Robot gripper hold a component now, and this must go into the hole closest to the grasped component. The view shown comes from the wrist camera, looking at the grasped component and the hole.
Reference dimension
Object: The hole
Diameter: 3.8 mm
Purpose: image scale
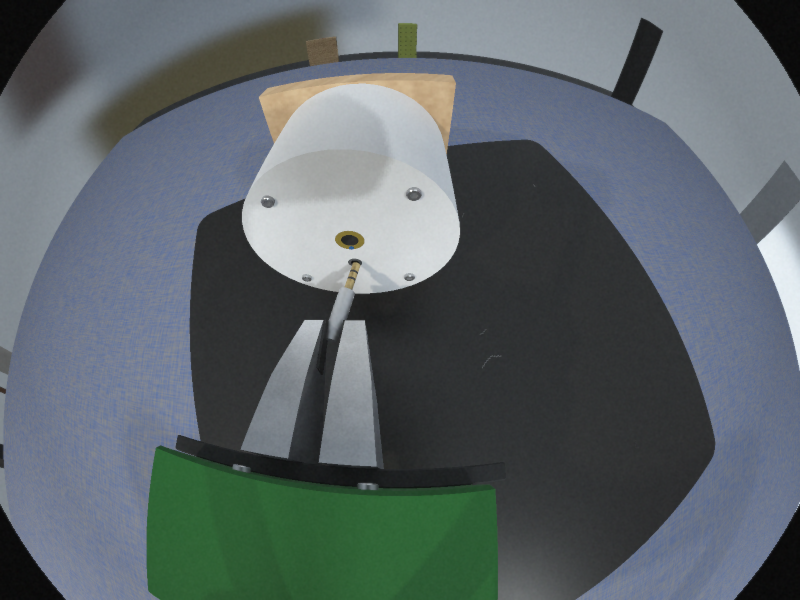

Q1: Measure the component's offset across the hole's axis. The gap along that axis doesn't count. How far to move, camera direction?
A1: 1.9 mm away from the camera.
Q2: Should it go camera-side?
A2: No.
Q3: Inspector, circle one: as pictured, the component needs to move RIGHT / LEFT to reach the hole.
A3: Left
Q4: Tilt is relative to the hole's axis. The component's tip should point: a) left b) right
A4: a
